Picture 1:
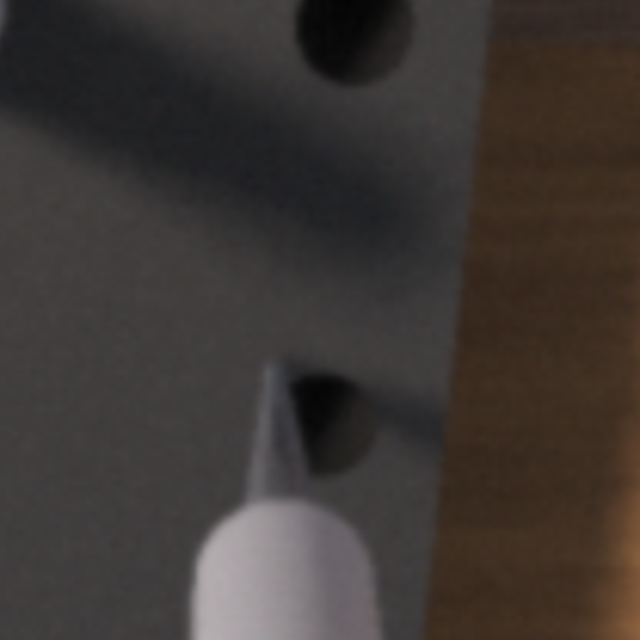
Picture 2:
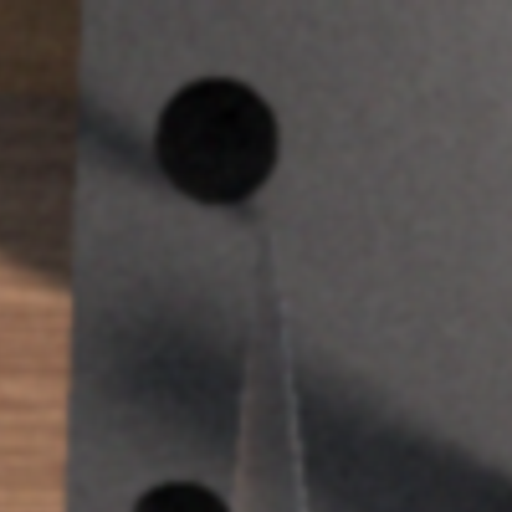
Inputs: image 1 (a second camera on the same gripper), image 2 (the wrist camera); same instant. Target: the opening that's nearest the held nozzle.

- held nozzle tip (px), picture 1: (274, 366)
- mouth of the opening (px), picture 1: (321, 425)
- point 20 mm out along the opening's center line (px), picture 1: (329, 502)
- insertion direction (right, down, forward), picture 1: [0.00, -0.46, 0.89]
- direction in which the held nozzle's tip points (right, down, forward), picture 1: [0.00, -0.43, 0.90]
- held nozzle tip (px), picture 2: (267, 238)
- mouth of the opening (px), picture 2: (217, 142)
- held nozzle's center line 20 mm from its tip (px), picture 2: (268, 369)
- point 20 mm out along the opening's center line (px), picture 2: (213, 262)
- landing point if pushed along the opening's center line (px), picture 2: (267, 224)
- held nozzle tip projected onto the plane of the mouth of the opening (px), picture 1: (273, 358)

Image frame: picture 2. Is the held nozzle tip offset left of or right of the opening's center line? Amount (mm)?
4.5 mm right

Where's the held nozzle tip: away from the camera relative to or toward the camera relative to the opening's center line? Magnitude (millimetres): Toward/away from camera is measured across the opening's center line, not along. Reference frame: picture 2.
6.9 mm away

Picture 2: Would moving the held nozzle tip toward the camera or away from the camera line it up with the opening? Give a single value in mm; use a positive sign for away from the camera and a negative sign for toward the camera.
-6.9

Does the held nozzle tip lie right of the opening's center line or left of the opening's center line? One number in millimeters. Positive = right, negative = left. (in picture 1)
-4.0

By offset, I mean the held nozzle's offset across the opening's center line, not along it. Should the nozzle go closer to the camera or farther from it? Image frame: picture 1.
Farther

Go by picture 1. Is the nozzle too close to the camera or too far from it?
Too close
